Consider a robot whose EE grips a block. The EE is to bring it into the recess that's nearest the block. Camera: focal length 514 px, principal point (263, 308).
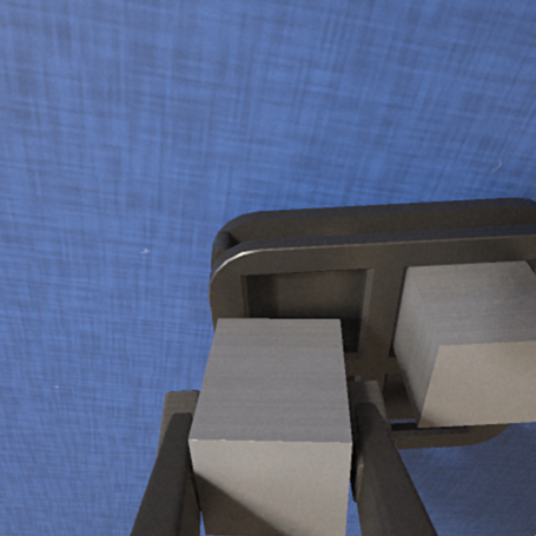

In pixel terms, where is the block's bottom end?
(280, 366)
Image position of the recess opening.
(306, 320)
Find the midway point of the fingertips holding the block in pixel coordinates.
(273, 405)
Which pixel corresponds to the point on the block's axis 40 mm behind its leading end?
(273, 474)
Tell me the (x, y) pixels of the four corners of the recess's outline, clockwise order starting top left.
(246, 279), (368, 272), (358, 356), (253, 361)
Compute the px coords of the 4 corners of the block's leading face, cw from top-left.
(218, 318), (339, 319), (335, 408), (228, 406)
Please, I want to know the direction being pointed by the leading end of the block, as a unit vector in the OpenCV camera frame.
[0.07, -0.55, 0.83]
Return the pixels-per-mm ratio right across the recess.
3.2
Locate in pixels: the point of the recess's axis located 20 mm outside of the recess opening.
(313, 368)
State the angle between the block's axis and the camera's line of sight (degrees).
40°
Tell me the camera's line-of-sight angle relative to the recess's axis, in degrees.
44°
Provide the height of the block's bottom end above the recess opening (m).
0.014 m
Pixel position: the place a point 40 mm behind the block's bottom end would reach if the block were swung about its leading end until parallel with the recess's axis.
(289, 488)
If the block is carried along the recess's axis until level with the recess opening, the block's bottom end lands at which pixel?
(277, 334)
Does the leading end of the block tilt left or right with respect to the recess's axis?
right
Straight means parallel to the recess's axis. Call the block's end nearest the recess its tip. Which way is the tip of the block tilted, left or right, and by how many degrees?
Right, 5 degrees
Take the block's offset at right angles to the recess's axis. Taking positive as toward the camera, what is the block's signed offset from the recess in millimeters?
-5 mm
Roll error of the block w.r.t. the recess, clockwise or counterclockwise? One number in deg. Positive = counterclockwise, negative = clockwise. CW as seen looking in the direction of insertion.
0
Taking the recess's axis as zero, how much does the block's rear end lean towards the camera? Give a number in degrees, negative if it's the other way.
9
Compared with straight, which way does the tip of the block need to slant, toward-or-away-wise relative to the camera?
Toward the camera
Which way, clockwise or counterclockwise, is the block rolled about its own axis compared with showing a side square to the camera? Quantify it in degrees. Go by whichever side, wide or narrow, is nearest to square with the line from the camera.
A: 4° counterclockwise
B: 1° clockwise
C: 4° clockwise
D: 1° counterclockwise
A
